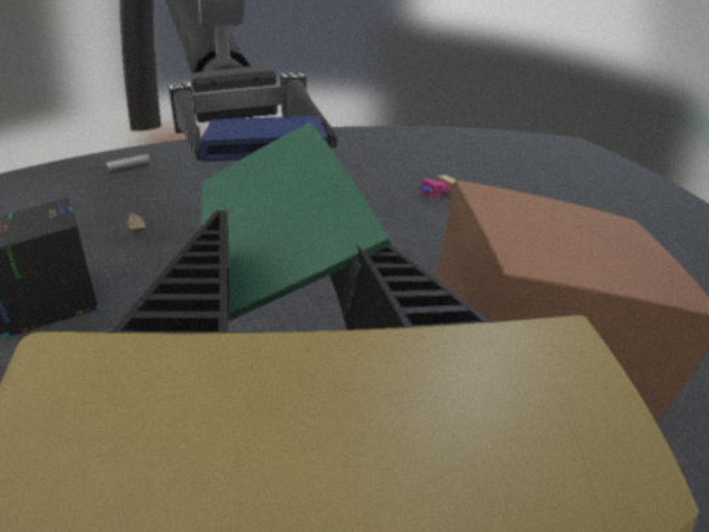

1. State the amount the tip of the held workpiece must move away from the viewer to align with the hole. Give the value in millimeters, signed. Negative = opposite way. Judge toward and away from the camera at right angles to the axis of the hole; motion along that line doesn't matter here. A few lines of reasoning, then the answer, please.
Leading end at (256, 154), hole at (263, 148)
Gap along the axis ≈ 24.8 mm
Pushed straight in, it lands at (258, 136)
Its miss has a component of 12.2 px toward the viewer
Scale that way ≈ 1.95 px/mm
Offset = 12.2 / 1.95 = 6.3 mm
So: 6.3
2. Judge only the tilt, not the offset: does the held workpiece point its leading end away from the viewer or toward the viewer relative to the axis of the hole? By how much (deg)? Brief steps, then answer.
Leading end at (256, 154)
50 mm back along its center line: (275, 218)
If it were straight, that would be at (250, 210)
The difference has a component of 6.2 px away from the viewer
At about 2.82 px/mm, that's 6.2 / 2.82 = 2.2 mm
Its tail end leans asin(2.2 / 50) = 3° that way, so its leading end points toward the viewer
So: 3 degrees toward
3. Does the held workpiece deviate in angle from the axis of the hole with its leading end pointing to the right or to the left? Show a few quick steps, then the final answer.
Leading end at (256, 154)
50 mm back along its center line: (275, 218)
If it were straight, that would be at (250, 210)
The difference has a component of 26.1 px to the right
At about 3.24 px/mm, that's 26.1 / 3.24 = 8.1 mm
Its tail end leans asin(8.1 / 50) = 9° that way, so its leading end points to the left
So: left
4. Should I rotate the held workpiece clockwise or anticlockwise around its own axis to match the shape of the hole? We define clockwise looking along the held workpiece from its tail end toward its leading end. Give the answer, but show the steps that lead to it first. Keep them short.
Across its leading end, its midline runs from (203, 184) to (312, 124)
Matched to the hole, that would run from (193, 160) to (318, 149)
So it's rolled about 26° anticlockwise
So: clockwise
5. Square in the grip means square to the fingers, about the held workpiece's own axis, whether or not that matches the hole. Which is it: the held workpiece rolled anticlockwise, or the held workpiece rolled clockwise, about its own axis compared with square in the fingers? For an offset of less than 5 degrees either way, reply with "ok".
anticlockwise
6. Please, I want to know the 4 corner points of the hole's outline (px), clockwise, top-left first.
(206, 146), (321, 143), (321, 152), (207, 156)
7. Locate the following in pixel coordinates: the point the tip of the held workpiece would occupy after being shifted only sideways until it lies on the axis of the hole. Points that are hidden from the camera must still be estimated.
(262, 168)
